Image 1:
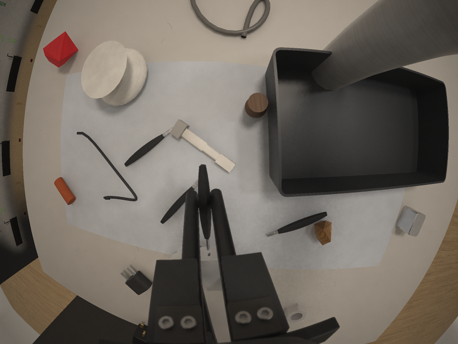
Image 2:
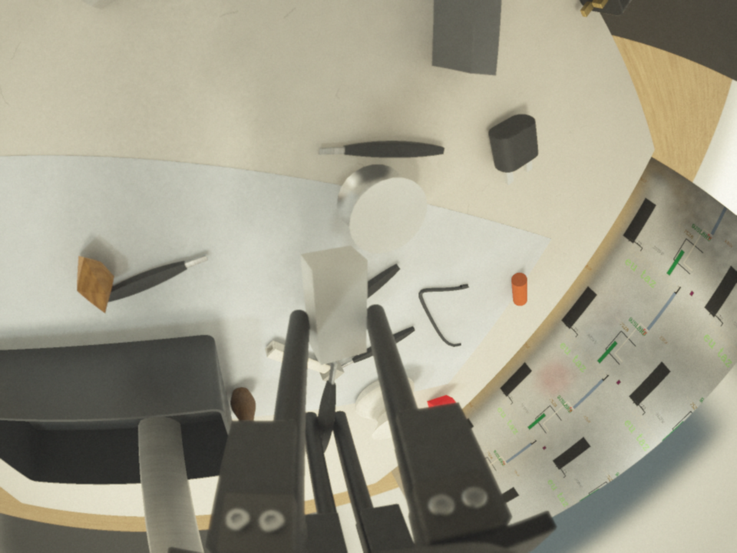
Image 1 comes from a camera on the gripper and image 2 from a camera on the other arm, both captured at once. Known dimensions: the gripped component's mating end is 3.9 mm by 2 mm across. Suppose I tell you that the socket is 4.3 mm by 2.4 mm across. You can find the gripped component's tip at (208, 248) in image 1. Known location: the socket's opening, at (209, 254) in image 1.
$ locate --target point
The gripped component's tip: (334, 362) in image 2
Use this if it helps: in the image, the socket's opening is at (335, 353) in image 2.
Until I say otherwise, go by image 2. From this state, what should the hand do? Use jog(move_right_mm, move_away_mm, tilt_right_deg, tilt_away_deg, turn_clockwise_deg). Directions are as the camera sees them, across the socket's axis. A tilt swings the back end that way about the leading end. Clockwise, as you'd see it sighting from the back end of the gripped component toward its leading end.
jog(1.0, -0.4, 10, 4, -13)
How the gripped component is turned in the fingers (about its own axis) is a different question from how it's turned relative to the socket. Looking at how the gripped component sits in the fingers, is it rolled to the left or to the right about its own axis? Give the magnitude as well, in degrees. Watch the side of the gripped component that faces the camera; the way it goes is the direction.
Unclear from this view: probably between 10 degrees left and 38 degrees right. A closer look or another angle would help.
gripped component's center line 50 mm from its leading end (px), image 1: (204, 203)
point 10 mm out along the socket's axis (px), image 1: (206, 247)
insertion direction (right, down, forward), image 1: [0.18, 0.91, 0.38]
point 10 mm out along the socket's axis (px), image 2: (336, 367)
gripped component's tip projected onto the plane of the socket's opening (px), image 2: (333, 352)
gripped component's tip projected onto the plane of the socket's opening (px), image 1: (210, 253)
